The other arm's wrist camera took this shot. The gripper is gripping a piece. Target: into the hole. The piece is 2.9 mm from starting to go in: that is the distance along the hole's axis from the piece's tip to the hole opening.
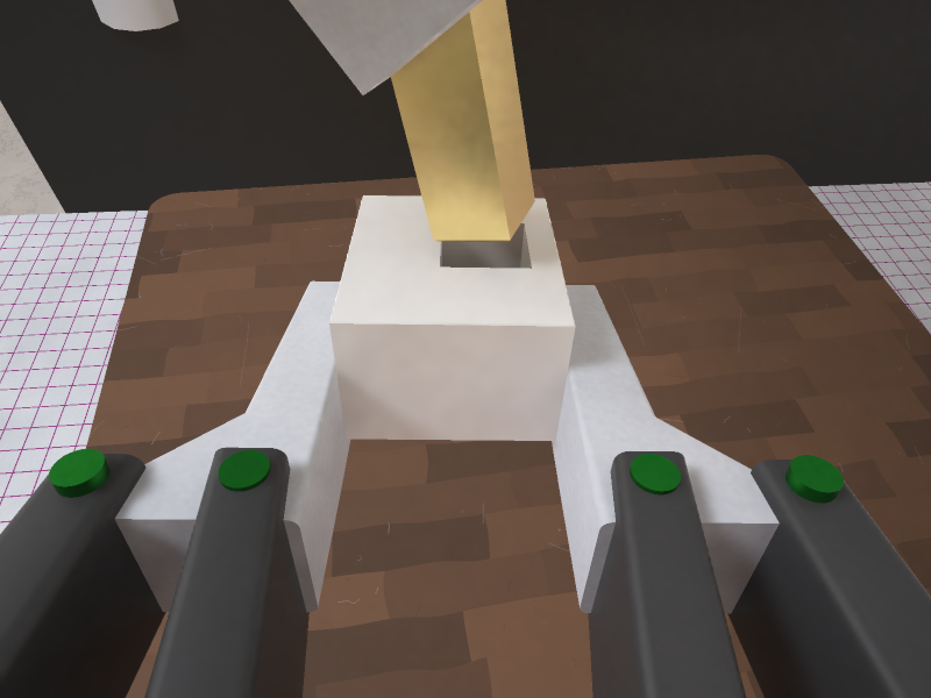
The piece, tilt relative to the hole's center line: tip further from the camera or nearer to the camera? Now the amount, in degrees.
3° nearer
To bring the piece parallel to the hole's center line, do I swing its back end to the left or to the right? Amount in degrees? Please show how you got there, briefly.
Tip at [485, 224]
20 mm back along its center line: [453, 63]
If it were straight, that would be at [493, 62]
The difference has a component of 40.3 px to the left
At about 8.97 px/mm, that's 40.3 / 8.97 = 4.5 mm
Its back end leans asin(4.5 / 20) = 13° that way, so its tip points to the right
Answer: 13° right
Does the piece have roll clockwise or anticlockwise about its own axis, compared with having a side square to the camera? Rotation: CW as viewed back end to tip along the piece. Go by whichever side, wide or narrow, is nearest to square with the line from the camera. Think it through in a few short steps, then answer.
Across its tip, its midline runs from [453, 224] to [519, 223]
Square to the camera, that would run from [450, 231] to [521, 216]
So it's rolled about 25° clockwise
Answer: clockwise
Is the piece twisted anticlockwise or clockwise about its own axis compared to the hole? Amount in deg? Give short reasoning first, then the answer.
Across its tip, its midline runs from [453, 224] to [519, 223]
Matched to the hole, that would run from [450, 230] to [521, 217]
So it's rolled about 22° clockwise
Answer: 22° clockwise
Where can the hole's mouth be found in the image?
[484, 244]
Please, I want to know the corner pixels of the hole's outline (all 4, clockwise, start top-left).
[441, 222], [524, 223], [531, 268], [439, 267]
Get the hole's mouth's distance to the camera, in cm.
8.4 cm
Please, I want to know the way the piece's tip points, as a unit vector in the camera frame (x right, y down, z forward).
[0.20, 0.79, 0.58]
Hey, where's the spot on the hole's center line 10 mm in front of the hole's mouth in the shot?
[487, 173]
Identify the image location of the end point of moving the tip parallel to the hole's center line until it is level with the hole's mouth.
[484, 243]
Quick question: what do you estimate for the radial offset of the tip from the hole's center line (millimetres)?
0.2
